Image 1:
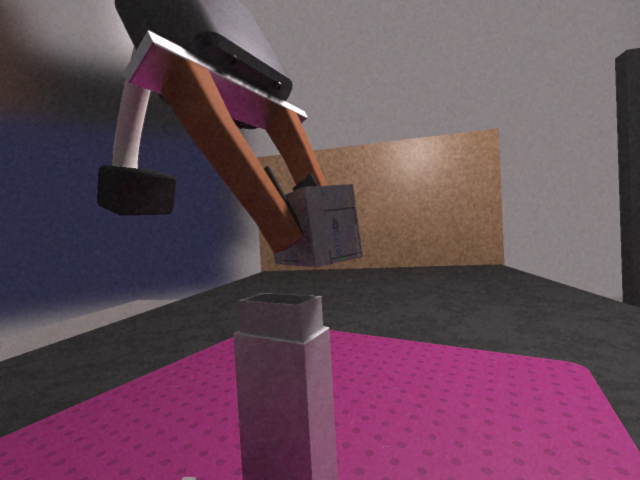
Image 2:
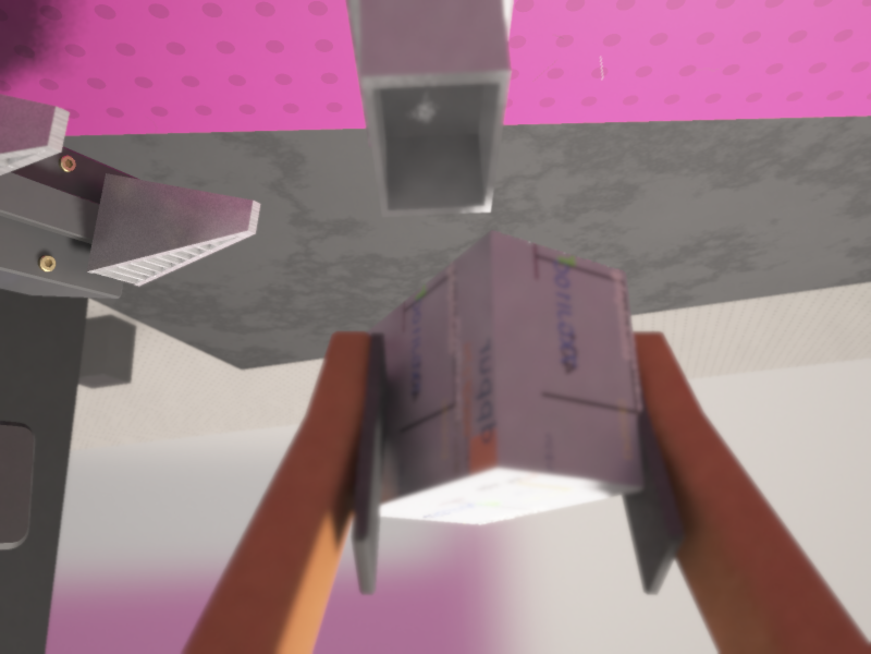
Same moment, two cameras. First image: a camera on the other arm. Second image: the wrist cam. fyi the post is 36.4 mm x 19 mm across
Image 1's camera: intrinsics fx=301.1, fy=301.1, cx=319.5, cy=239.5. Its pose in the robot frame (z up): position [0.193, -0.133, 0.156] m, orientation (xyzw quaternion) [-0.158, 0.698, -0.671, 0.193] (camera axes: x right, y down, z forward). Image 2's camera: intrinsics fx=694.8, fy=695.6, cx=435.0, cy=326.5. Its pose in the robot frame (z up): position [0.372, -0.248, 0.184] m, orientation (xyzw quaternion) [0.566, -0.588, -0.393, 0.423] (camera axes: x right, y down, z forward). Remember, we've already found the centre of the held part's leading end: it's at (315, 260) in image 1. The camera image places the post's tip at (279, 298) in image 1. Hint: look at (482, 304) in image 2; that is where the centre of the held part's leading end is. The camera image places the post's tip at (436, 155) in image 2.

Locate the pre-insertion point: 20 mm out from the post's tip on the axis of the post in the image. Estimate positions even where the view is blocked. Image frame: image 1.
(276, 257)
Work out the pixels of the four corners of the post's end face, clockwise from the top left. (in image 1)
(237, 300), (262, 292), (321, 296), (300, 305)
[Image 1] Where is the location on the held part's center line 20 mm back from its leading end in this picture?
(309, 219)
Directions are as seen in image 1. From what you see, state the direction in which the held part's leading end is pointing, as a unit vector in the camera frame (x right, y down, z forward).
[0.14, 0.99, 0.04]
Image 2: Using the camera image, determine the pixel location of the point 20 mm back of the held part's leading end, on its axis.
(485, 421)
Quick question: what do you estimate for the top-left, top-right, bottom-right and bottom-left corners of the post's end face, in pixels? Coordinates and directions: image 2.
(361, 77), (511, 70), (490, 211), (382, 216)
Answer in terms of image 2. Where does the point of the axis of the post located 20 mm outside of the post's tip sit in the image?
(443, 277)
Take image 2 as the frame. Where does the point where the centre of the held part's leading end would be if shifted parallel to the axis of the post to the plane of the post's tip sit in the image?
(475, 211)
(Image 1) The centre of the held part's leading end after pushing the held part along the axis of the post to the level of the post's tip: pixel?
(317, 297)
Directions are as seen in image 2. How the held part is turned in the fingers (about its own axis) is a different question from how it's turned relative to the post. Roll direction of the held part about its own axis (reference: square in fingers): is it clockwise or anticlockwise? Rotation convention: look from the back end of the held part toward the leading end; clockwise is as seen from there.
clockwise
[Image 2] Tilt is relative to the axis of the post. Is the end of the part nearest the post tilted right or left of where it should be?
right
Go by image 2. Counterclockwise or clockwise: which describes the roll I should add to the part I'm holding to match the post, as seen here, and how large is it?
Counterclockwise, 29.4°.
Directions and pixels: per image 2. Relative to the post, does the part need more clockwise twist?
No.
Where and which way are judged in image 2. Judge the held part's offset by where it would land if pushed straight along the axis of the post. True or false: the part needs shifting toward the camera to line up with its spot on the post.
True
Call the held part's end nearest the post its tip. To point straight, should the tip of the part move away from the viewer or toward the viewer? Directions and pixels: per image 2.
toward
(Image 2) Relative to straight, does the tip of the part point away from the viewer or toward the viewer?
away
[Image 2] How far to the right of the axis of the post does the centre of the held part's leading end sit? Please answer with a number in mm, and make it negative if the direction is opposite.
5.6
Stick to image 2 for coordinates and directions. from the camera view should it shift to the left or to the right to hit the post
to the left
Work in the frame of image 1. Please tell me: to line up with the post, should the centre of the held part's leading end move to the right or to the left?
left
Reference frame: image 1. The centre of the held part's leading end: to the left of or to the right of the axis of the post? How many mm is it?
18.4 mm right
